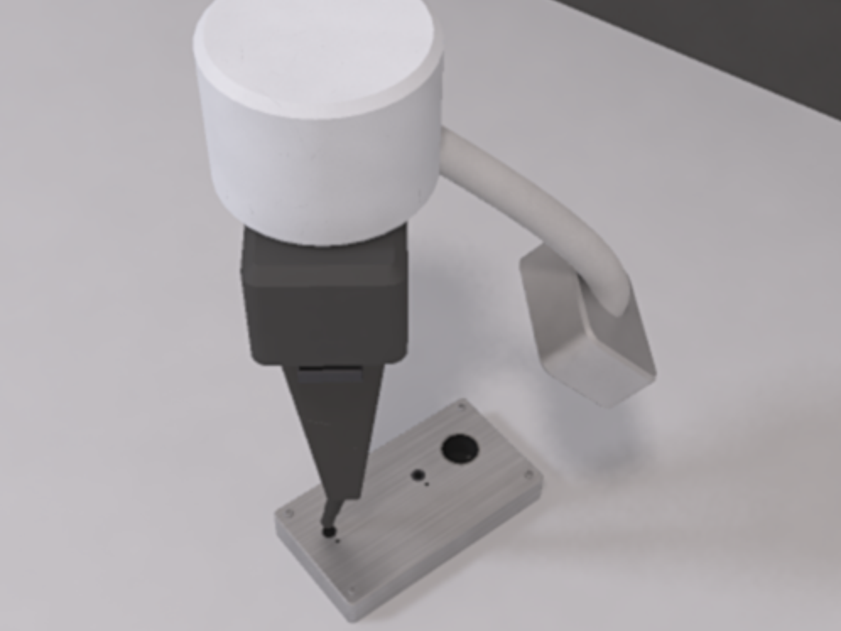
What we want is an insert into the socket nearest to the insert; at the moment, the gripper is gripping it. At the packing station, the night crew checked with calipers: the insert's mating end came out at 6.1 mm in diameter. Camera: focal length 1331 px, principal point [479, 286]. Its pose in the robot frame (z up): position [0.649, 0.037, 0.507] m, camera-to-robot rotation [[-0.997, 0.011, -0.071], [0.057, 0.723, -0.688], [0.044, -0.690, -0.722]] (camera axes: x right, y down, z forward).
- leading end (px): [327, 522]
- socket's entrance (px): [329, 531]
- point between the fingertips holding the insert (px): [344, 479]
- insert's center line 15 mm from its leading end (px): [334, 502]
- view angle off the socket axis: 33°
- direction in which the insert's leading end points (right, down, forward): [-0.29, 0.67, 0.68]
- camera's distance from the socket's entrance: 58.9 cm
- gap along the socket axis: 5.3 mm
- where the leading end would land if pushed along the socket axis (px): [327, 529]
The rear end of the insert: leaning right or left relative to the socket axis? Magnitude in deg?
right, 14°
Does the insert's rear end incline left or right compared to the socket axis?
right
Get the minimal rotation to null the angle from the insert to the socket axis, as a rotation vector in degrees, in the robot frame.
[0, 14, 0]
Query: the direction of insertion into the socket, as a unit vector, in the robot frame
[0.00, 0.00, -1.00]
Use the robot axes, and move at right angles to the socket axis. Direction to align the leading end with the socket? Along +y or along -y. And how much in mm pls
+y, 1.1 mm
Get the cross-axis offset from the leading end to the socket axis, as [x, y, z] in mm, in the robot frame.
[-0.8, 1.1, 0.0]
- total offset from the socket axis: 1.4 mm
